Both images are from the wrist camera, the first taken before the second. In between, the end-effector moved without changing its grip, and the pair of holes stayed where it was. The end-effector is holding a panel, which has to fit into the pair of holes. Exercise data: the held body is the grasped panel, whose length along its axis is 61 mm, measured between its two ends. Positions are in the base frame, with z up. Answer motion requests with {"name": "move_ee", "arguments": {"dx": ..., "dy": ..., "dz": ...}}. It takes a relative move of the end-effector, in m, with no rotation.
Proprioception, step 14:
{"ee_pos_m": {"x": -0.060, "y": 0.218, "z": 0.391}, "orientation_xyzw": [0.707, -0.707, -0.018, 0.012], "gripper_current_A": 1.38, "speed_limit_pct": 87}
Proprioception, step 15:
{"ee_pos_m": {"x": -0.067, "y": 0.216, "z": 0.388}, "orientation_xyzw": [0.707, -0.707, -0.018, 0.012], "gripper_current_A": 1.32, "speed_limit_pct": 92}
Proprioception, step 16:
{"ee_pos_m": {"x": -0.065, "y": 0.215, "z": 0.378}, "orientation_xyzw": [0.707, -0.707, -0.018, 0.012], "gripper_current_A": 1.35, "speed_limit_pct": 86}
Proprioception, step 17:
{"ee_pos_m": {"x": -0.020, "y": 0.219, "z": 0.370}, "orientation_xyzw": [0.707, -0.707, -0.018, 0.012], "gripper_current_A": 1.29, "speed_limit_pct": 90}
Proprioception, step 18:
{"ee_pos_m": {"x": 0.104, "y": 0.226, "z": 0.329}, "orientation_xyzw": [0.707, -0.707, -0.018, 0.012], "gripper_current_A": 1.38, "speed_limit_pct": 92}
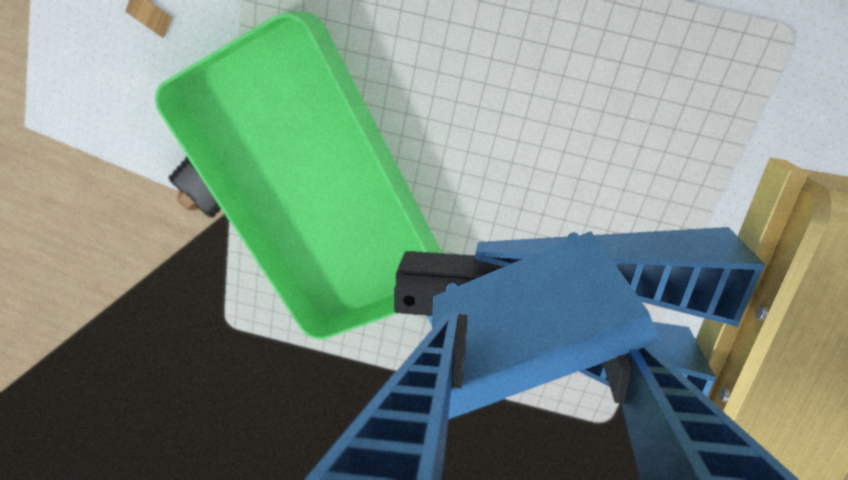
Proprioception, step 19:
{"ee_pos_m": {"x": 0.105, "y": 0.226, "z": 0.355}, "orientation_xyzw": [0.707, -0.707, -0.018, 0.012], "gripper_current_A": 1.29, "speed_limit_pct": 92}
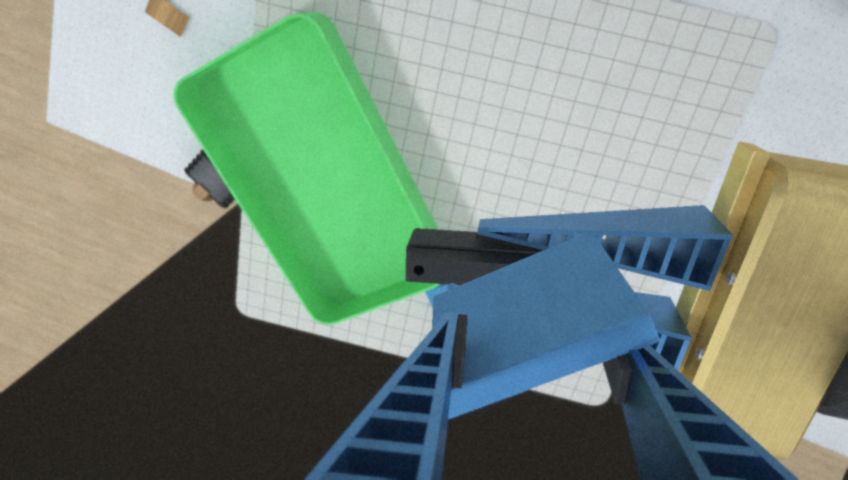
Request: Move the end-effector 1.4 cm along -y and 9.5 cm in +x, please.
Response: {"name": "move_ee", "arguments": {"dx": 0.095, "dy": -0.014, "dz": 0.000}}
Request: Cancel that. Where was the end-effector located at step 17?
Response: {"x": -0.020, "y": 0.219, "z": 0.370}
